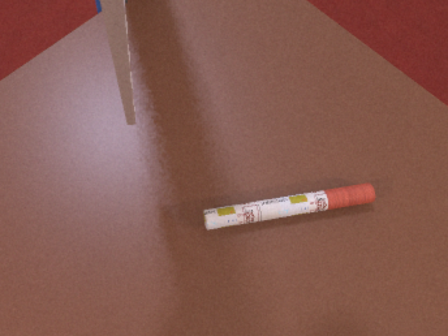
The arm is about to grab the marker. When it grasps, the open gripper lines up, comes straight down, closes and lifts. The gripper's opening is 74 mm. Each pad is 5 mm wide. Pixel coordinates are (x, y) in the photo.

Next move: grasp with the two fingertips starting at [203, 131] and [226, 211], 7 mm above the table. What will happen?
A finger hits the marker on the way in.
